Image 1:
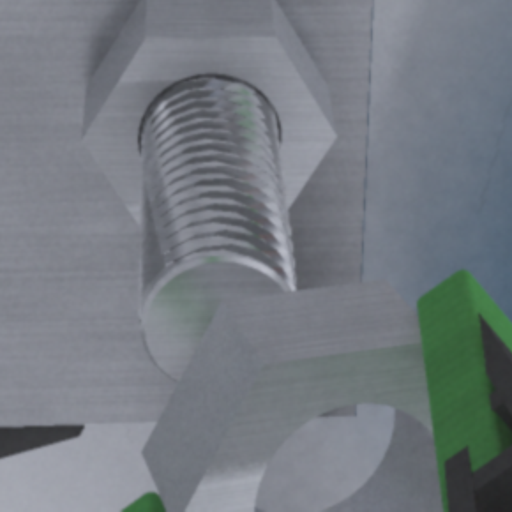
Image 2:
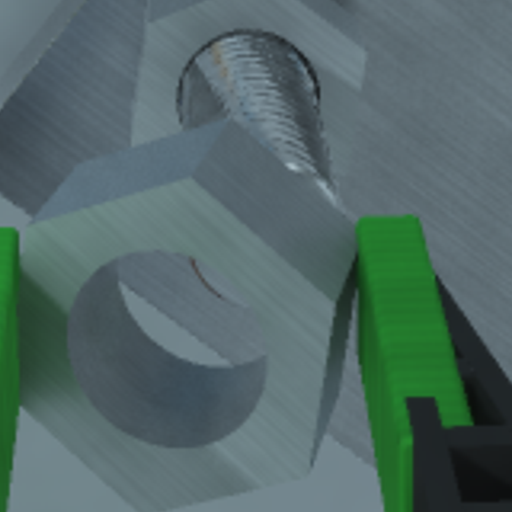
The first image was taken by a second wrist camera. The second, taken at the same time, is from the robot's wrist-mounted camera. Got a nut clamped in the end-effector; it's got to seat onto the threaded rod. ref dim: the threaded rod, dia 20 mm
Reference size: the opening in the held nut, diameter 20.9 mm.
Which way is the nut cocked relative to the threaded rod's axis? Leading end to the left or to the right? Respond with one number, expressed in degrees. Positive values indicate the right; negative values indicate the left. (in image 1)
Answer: -12.9
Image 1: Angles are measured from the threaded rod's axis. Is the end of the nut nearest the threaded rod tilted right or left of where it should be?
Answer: left
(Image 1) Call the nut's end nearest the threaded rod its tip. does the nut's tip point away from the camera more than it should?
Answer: yes
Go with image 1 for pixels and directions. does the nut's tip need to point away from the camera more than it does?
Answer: no
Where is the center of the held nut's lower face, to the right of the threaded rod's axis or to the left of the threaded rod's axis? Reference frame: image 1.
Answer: Right
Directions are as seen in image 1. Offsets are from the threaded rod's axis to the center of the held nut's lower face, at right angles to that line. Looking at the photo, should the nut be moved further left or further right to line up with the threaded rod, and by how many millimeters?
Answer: Further left, 9 mm
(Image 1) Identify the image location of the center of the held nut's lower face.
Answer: [305, 426]
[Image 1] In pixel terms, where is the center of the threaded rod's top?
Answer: [220, 327]
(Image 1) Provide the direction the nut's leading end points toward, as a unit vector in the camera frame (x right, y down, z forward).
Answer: [-0.30, -0.15, 0.94]
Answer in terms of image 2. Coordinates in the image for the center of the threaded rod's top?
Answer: [265, 237]
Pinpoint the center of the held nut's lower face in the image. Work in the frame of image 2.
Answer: [208, 275]
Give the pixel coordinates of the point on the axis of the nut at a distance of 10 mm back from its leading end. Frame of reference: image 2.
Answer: [184, 317]
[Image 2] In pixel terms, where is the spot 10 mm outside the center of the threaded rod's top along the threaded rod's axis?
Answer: [270, 274]
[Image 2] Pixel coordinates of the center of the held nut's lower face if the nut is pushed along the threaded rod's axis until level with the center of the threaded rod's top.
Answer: [204, 199]
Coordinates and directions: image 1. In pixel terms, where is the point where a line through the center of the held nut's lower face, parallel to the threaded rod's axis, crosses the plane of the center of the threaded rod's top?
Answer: [292, 320]
